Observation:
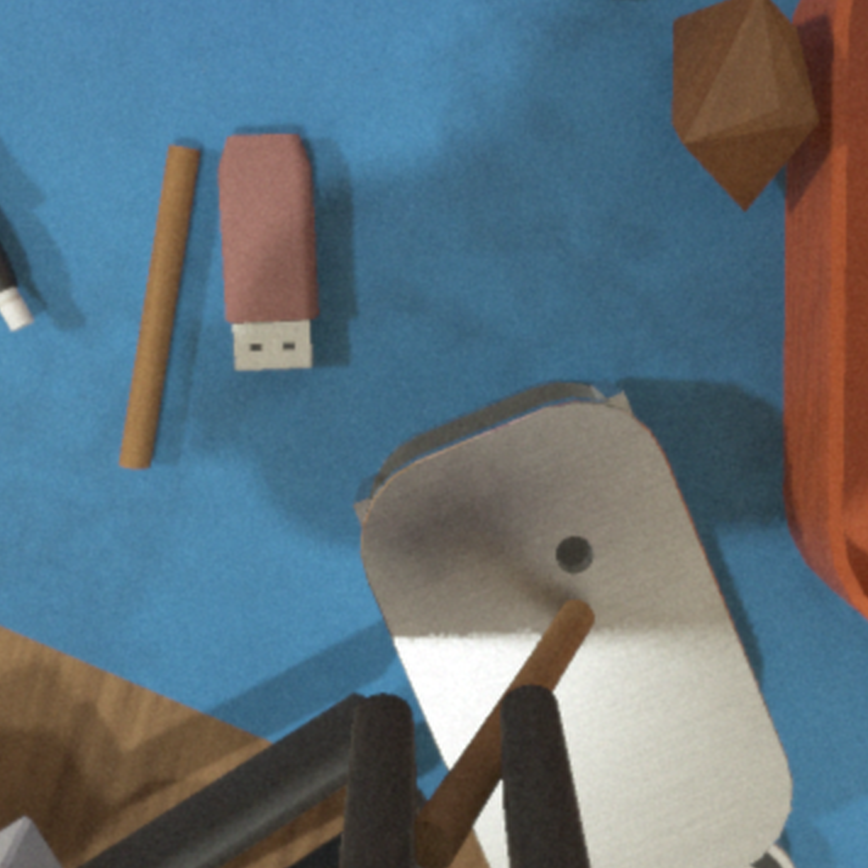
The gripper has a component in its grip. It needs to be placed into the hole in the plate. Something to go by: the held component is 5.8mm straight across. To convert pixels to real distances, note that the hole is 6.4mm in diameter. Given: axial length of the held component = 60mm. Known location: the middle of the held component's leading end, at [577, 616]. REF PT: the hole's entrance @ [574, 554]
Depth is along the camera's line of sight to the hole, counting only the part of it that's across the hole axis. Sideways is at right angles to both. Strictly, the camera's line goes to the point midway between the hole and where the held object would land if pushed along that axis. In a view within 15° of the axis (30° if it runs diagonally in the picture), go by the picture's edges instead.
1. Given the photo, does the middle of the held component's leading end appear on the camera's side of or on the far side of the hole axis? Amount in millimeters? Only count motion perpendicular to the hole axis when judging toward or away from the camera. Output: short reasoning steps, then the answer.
Tip at [577, 616], hole at [574, 554]
Gap along the axis ≈ 1.3 mm
Pushed straight in, it lands at [576, 613]
Its miss has a component of 54.4 px away from the camera
Scale that way ≈ 5.88 px/mm
Offset = 54.4 / 5.88 = 9.3 mm
Answer: far side, 9.3 mm
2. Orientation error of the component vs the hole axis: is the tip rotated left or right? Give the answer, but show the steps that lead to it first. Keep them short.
Tip at [577, 616]
50 mm back along its center line: [465, 791]
If it were straight, that would be at [642, 780]
The difference has a component of 171.0 px left
At about 8.64 px/mm, that's 171.0 / 8.64 = 19.8 mm
Its rear end leans asin(19.8 / 50) = 23° that way, so its tip points right
Answer: right
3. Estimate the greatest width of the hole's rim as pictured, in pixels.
38 px
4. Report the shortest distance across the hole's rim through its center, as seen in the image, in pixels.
37 px
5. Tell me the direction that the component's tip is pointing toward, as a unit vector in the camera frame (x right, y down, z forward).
[0.37, -0.11, 0.92]
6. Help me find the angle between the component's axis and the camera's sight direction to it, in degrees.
29°
